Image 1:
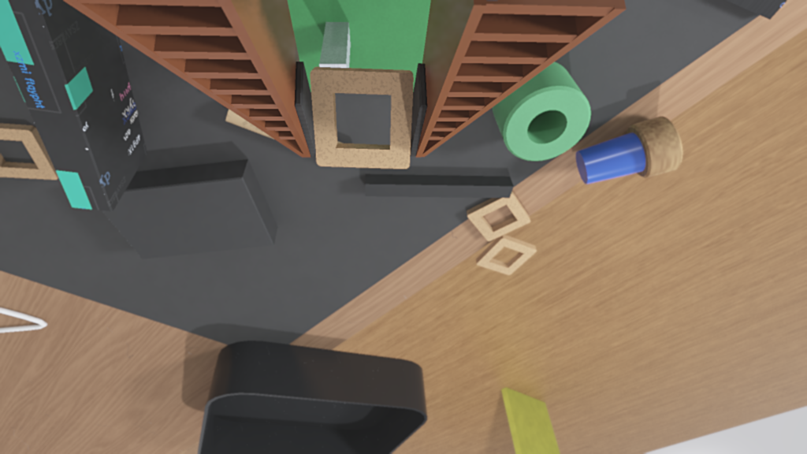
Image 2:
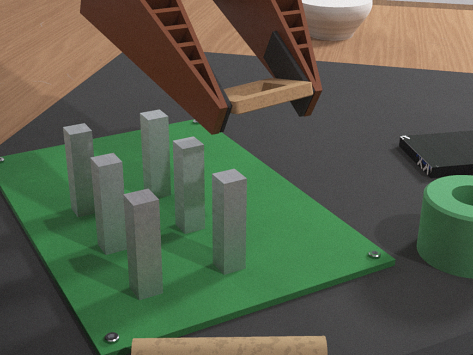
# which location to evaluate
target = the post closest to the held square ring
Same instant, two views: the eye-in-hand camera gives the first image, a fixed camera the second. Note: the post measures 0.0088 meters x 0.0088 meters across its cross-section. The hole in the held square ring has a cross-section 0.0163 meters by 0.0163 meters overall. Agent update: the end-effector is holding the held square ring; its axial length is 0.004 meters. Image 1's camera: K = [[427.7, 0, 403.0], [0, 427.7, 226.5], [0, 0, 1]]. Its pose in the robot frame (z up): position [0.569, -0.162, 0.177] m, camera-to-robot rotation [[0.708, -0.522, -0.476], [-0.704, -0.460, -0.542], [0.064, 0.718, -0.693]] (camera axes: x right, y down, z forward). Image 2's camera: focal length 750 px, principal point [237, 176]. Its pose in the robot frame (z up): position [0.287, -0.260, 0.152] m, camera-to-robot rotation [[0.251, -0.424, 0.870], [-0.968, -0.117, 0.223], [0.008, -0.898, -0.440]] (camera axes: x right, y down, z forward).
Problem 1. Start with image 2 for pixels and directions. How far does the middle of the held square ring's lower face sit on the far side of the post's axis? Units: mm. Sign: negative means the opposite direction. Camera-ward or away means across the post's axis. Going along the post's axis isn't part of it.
4.8
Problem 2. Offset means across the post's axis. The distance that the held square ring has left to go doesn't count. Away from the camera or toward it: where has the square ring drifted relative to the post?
Away from it
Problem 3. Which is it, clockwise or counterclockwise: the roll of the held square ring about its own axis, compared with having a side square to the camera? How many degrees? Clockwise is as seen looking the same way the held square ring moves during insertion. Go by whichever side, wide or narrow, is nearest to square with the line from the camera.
27 degrees counterclockwise
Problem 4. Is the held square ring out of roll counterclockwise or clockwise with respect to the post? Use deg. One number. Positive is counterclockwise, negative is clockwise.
-1
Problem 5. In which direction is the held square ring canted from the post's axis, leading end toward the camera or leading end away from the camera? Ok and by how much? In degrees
11 degrees toward
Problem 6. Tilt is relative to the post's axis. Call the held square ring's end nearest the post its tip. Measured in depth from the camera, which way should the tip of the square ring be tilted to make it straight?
Away from the camera
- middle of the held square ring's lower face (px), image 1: [363, 117]
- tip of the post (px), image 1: [333, 76]
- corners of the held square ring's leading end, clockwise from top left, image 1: [312, 66], [413, 70], [409, 163], [319, 160]
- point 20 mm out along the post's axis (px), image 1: [330, 108]
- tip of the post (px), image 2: [229, 176]
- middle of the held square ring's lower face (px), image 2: [256, 101]
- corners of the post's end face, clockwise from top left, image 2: [212, 173], [234, 168], [246, 178], [224, 183]
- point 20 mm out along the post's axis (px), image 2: [229, 121]
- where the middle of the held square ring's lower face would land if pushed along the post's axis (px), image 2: [254, 170]
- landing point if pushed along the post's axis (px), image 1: [363, 77]
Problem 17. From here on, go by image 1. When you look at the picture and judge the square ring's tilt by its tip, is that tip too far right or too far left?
The tip is too far right.
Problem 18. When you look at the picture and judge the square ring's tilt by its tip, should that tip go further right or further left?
The tip should go further left.
